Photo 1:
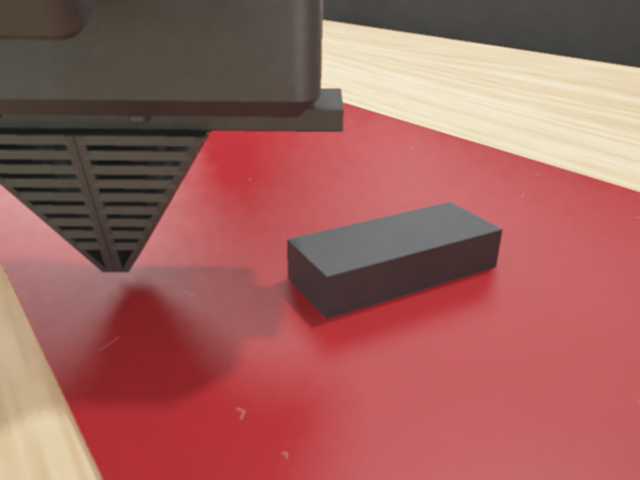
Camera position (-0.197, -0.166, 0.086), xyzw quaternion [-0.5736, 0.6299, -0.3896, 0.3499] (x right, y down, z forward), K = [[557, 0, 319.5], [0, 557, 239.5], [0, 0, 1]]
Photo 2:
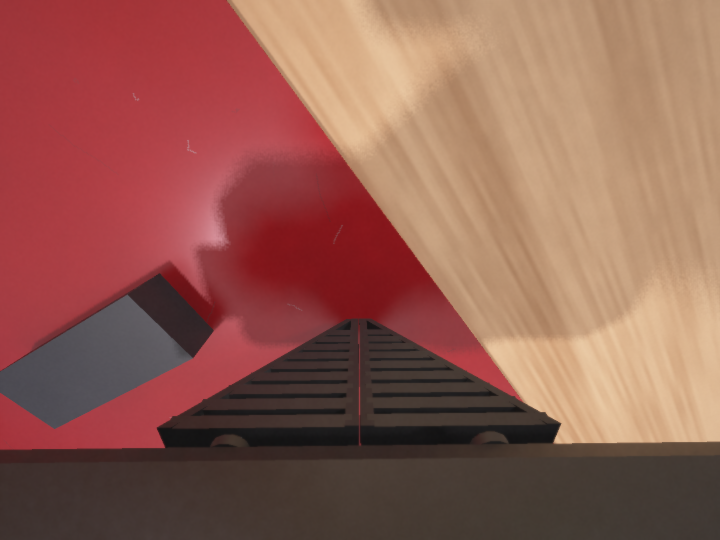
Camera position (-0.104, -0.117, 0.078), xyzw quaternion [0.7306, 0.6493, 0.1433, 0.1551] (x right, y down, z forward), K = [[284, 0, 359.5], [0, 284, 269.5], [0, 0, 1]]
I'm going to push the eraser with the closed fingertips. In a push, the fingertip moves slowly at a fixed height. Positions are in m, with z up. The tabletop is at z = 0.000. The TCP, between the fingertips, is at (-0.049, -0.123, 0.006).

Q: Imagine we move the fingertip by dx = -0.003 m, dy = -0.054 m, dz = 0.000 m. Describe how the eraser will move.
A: It slides along with almost no turn.

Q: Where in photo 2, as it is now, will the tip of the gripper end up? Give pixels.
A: (187, 348)

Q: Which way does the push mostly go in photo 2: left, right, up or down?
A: left

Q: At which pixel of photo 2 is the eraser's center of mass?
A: (104, 354)

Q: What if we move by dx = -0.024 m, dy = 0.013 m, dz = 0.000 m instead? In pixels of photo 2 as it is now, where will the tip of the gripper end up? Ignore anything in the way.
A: (394, 264)

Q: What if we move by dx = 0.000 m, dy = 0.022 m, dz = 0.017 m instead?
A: (447, 371)
